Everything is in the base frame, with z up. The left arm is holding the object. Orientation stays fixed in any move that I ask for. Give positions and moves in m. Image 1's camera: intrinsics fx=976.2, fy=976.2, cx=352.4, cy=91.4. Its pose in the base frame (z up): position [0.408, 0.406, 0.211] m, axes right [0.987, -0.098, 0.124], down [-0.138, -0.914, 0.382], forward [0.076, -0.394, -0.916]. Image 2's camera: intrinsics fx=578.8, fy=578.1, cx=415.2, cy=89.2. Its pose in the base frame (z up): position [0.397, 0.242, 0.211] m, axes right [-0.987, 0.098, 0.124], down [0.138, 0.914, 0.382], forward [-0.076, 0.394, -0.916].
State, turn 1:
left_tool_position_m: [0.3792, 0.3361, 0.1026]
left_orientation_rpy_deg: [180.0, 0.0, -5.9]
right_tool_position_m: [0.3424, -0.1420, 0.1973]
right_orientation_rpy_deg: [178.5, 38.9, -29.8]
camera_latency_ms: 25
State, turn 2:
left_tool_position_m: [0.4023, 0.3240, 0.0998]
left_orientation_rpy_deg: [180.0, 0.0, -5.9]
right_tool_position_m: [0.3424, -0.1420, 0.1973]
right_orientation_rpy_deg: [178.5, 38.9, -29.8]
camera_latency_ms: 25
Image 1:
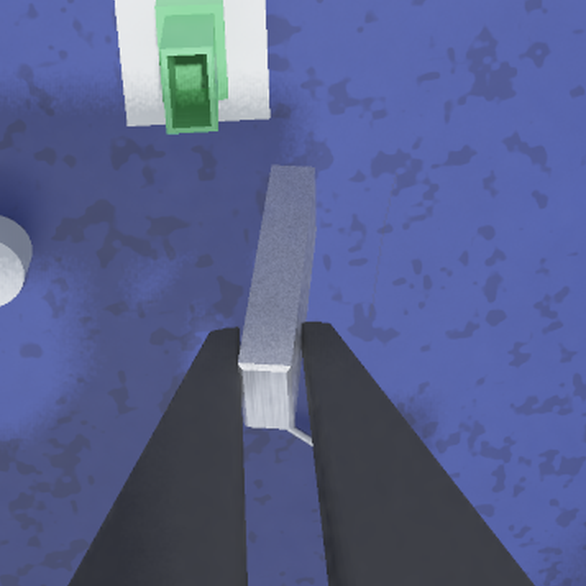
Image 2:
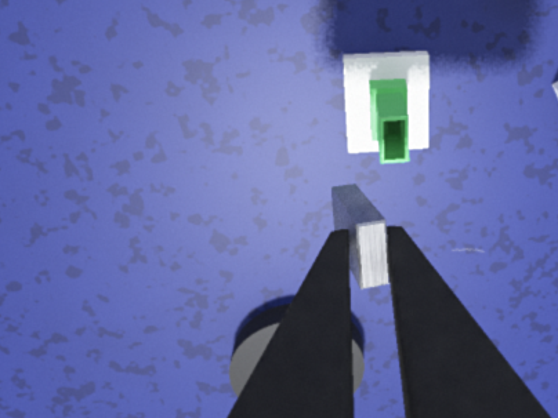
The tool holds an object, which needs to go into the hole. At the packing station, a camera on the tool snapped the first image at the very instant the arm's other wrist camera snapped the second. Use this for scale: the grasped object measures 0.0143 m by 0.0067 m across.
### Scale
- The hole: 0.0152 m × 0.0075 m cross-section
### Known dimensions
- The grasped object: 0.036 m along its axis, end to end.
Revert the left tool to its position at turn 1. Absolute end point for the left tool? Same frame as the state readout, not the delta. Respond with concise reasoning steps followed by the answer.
Now at [0.4023, 0.3240, 0.0998]
Move by [-0.0231, 0.0121, 0.0028]
x: 0.4023 - 0.0231 = 0.3792
y: 0.3240 + 0.0121 = 0.3361
z: 0.0998 + 0.0028 = 0.1026
Answer: [0.3792, 0.3361, 0.1026]
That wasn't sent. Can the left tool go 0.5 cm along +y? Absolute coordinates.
[0.4023, 0.3290, 0.0998]
